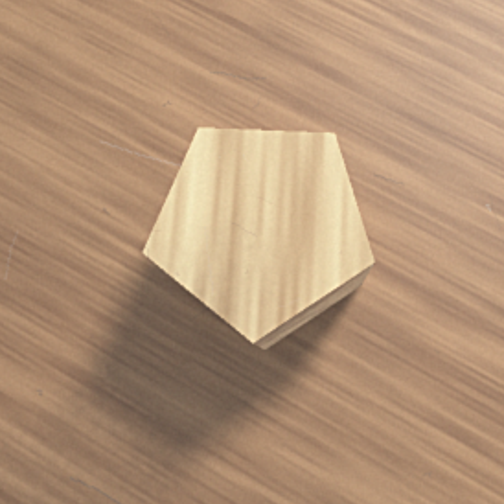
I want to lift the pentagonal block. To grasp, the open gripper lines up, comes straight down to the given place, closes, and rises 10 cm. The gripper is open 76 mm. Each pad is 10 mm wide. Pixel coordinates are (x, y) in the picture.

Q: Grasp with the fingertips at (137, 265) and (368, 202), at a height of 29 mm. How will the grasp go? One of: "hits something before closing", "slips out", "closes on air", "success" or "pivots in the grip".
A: success
